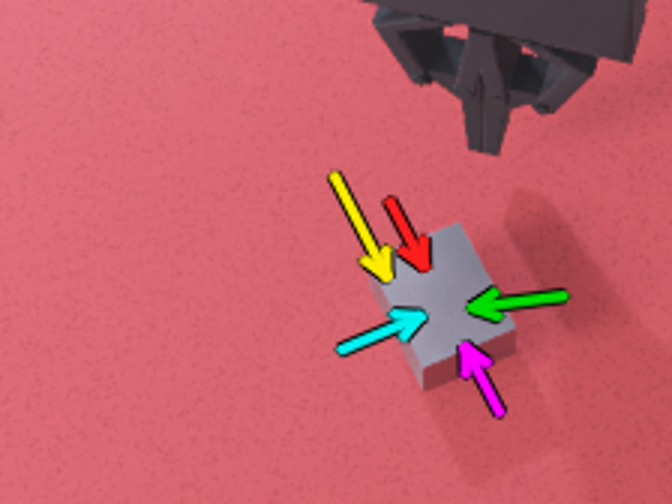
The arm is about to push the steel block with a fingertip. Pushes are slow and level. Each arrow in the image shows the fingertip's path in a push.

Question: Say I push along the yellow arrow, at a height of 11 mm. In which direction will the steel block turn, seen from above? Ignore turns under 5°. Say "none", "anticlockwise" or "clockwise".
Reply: anticlockwise
